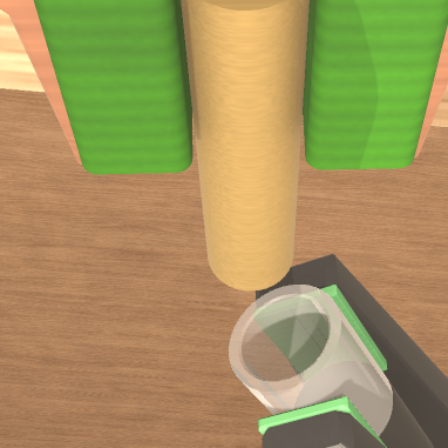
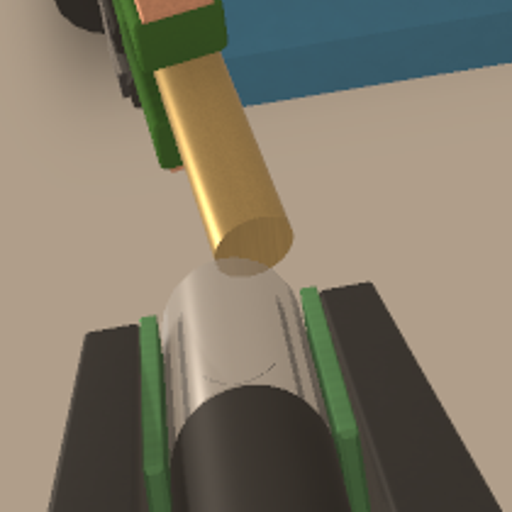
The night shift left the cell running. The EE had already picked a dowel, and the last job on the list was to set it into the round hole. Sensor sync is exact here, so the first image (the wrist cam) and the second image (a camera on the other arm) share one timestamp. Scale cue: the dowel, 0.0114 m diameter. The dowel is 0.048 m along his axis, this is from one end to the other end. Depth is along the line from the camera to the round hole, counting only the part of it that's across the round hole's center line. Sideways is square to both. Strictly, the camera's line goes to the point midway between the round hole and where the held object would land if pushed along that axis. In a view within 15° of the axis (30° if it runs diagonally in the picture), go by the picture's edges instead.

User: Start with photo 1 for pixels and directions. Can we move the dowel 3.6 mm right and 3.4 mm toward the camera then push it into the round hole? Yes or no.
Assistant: No. That move goes the wrong way. Tilt the dowel's back end 17 degrees left and 20 degrees away from the camera, pivoting on its tip. Shift the dowel 3.6 mm left and 3.4 mm toward the camera. Then push it straight in.
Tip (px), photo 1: [250, 252]
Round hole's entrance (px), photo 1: [283, 336]
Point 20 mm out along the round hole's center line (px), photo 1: [218, 256]
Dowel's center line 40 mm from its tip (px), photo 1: [245, 30]
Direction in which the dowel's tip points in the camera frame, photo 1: [-0.02, 0.38, 0.93]
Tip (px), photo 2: [254, 247]
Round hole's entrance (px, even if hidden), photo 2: [232, 327]
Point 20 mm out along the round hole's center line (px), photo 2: [218, 238]
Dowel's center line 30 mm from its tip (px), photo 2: [194, 83]
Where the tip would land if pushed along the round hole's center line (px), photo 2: [267, 308]
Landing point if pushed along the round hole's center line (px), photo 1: [291, 306]
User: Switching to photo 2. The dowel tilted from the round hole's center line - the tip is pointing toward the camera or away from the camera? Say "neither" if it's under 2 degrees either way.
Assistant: Away
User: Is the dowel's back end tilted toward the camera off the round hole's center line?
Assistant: Yes
